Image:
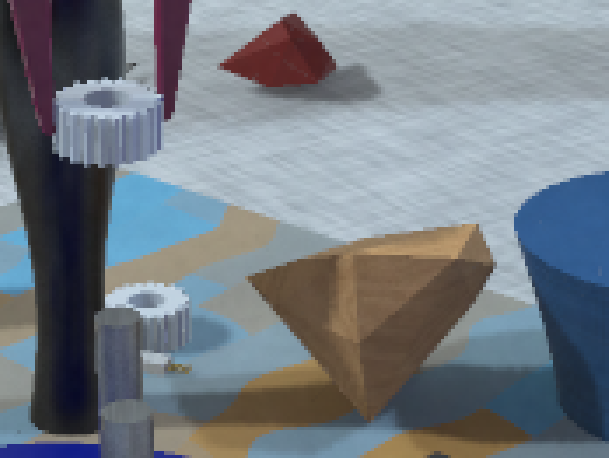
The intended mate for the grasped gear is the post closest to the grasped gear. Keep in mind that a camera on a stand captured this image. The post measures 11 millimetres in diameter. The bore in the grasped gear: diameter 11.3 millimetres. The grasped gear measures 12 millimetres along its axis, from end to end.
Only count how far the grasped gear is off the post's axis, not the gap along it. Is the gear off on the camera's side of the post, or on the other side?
the other side
